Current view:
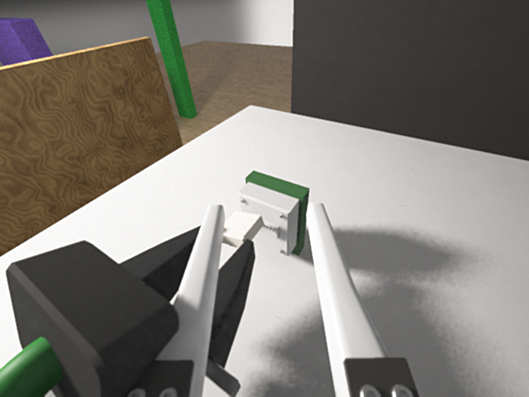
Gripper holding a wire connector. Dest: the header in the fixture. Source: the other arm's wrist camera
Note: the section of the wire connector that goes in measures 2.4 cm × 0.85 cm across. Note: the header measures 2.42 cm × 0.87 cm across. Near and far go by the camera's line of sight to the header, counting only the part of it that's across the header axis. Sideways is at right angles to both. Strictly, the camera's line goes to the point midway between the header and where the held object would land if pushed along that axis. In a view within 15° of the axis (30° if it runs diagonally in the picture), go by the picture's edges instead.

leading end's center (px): x=249, y=217
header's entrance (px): x=262, y=227
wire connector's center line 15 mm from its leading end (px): x=237, y=231
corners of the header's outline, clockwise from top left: x=249, y=218, x=275, y=229, x=275, y=236, x=250, y=225
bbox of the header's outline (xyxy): [249, 218, 275, 236]
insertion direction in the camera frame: [0.52, -0.59, 0.62]
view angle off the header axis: 57°
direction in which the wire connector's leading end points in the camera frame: [0.51, -0.59, 0.63]
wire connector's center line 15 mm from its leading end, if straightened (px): x=237, y=231
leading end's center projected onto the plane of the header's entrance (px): x=257, y=208
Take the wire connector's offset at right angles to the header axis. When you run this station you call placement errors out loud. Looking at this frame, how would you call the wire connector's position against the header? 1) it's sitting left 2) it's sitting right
1
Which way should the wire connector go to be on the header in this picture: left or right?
right
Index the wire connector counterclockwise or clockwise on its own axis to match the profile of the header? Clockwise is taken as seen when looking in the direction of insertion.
clockwise
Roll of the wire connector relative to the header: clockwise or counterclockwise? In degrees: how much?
16° counterclockwise
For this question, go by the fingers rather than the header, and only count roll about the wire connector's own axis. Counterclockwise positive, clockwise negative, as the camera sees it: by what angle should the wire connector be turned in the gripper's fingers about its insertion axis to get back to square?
-16°
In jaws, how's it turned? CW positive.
-16°
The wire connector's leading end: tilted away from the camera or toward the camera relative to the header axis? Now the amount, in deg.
0°
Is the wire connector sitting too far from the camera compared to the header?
No
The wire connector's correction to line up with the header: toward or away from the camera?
Away
